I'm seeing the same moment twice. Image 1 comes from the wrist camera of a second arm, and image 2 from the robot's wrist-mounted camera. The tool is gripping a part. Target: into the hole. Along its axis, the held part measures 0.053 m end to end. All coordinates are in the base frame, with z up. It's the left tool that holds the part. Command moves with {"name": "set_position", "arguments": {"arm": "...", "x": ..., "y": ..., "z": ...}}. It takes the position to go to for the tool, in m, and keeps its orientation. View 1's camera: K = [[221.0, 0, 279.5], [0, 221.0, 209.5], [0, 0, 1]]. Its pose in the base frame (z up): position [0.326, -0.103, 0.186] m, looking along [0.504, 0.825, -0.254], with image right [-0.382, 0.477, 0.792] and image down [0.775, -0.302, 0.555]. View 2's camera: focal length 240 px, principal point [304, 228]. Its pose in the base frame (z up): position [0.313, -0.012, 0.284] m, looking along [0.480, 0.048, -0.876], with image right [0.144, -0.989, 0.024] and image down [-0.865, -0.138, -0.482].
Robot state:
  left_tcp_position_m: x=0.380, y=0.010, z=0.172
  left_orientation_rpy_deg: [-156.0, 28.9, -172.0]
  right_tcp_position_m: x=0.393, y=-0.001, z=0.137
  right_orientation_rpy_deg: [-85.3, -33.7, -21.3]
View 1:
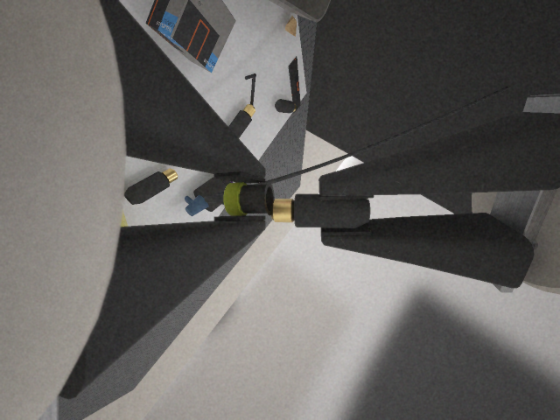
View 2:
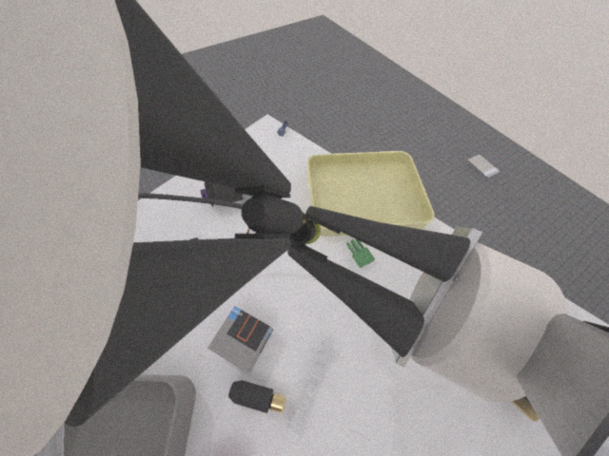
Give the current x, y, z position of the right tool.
x=0.393, y=-0.001, z=0.137
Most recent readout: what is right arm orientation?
[-85.3, -33.7, -21.3]
